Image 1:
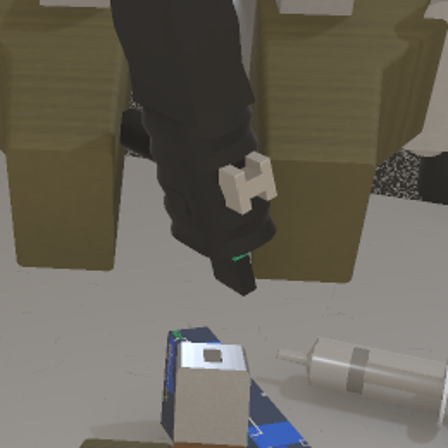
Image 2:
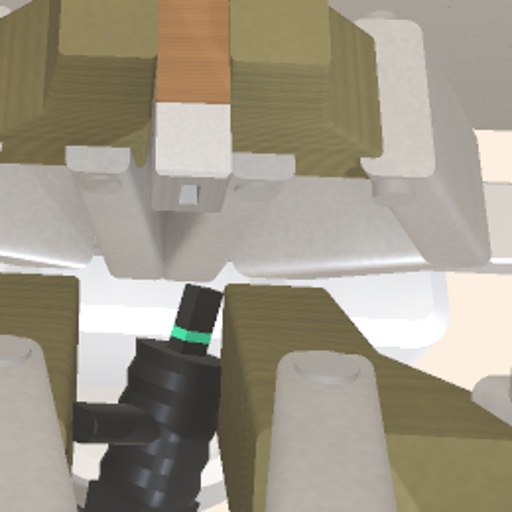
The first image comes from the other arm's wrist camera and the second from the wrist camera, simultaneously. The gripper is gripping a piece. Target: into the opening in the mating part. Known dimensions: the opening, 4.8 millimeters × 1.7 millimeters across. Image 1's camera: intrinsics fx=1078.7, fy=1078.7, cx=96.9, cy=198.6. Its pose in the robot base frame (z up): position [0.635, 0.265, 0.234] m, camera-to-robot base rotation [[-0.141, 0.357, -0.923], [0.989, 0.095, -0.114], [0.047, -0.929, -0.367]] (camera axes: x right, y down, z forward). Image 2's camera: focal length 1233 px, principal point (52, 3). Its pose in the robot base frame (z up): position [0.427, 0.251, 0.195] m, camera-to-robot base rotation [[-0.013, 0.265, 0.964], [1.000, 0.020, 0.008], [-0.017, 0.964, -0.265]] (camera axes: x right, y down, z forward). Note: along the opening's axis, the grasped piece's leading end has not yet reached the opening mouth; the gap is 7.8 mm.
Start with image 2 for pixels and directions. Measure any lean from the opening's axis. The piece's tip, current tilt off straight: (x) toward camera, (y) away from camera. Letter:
x

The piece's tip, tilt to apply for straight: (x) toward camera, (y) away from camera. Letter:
y

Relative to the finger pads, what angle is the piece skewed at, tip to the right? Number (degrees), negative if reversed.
+15

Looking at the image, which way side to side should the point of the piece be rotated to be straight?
Left

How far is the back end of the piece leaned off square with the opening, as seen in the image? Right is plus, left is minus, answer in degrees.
-16°

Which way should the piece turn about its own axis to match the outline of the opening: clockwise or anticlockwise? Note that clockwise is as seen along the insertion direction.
Clockwise

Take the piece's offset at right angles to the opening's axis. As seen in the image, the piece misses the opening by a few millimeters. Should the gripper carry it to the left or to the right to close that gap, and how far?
To the left, 1 mm

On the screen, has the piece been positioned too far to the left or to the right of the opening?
It has been positioned too far to the right.

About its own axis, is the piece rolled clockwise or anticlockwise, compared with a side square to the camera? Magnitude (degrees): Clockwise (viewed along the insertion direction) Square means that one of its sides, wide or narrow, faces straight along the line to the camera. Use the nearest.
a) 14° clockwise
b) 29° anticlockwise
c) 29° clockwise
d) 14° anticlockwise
b

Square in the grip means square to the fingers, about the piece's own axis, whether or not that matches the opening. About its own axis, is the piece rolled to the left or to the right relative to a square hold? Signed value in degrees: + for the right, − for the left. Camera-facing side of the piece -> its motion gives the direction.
-35

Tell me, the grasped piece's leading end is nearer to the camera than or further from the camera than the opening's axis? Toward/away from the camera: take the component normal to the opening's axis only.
Further

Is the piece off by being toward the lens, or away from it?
Away from the lens, 3 mm.

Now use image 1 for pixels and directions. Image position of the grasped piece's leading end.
(235, 284)

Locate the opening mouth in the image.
(212, 355)

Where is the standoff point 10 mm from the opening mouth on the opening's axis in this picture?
(217, 253)

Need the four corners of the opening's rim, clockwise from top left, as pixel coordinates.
(203, 348), (220, 349), (222, 363), (204, 361)

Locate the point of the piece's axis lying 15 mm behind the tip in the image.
(202, 141)

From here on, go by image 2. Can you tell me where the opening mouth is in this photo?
(189, 194)

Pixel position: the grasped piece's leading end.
(205, 287)

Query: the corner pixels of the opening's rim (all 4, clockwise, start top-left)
(181, 184), (201, 185), (197, 204), (178, 203)

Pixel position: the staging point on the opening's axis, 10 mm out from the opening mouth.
(189, 300)

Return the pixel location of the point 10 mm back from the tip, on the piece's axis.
(174, 394)

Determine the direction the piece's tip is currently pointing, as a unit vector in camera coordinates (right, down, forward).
[0.30, -0.95, 0.12]

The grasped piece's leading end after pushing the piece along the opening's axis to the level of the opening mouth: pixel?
(204, 207)

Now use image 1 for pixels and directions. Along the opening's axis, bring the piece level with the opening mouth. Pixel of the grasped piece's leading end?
(231, 365)
